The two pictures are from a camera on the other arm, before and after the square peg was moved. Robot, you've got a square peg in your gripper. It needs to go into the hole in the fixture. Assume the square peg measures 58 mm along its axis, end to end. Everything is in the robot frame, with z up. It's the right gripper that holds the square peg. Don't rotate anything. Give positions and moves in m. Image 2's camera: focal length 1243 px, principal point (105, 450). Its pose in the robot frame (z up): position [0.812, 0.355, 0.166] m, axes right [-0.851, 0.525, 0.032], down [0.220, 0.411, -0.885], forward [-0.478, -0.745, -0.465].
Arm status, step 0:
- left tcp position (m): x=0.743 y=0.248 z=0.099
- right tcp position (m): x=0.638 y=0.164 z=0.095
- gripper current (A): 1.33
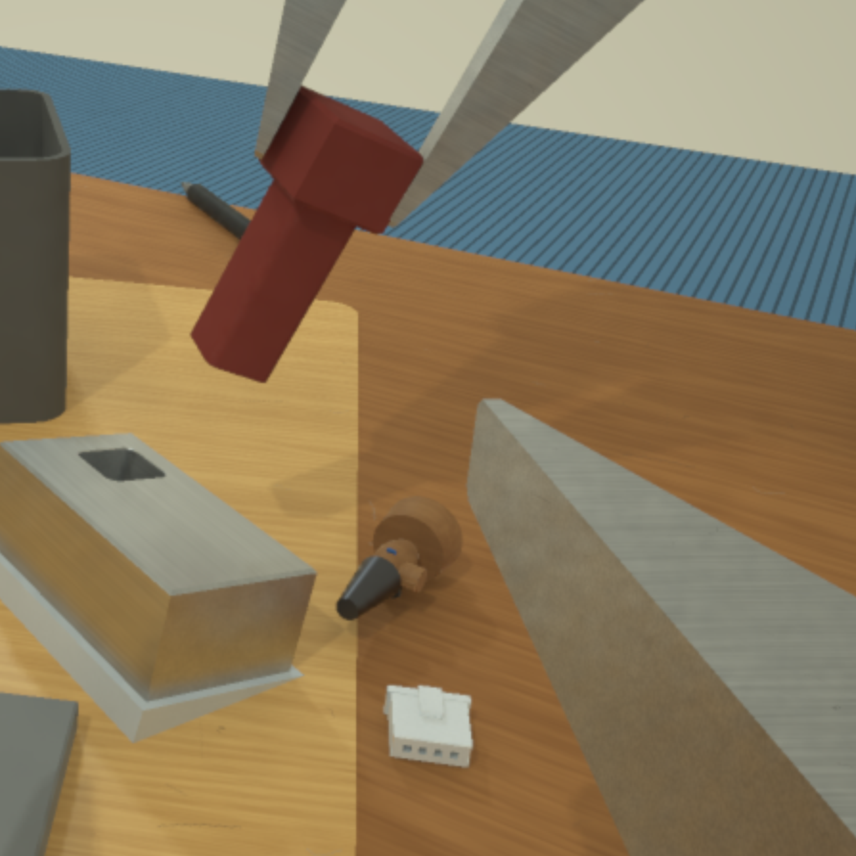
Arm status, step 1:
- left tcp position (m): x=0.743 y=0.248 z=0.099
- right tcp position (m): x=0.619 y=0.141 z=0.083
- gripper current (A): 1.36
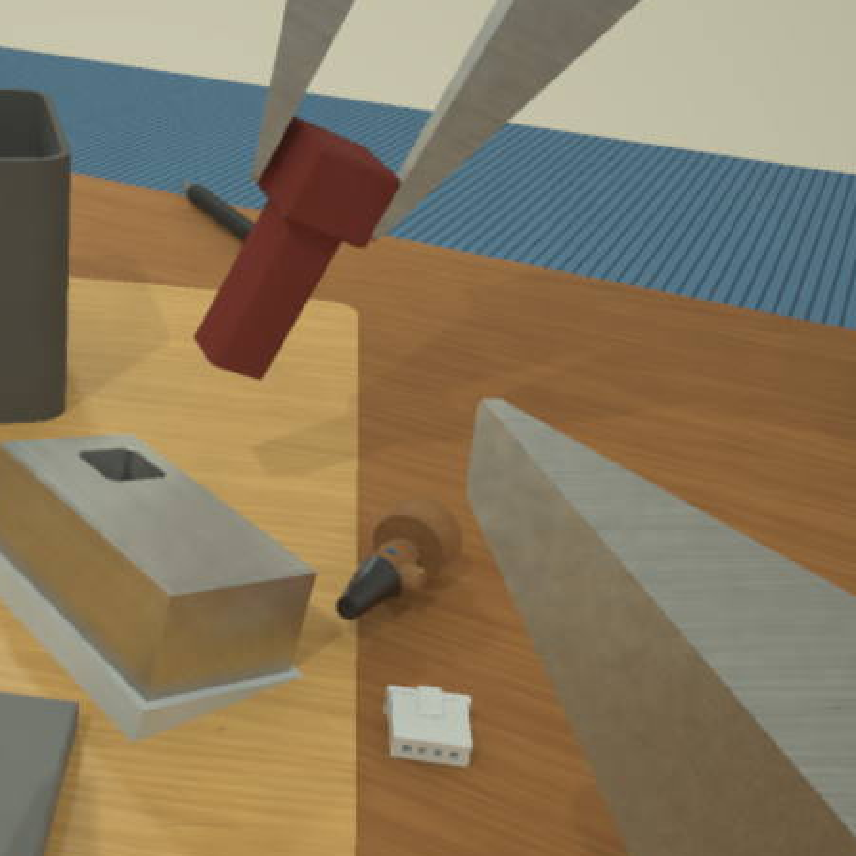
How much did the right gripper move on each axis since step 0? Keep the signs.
x=-0.019 y=-0.023 z=-0.012

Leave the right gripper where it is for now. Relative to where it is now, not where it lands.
x=0.000 y=0.000 z=0.000
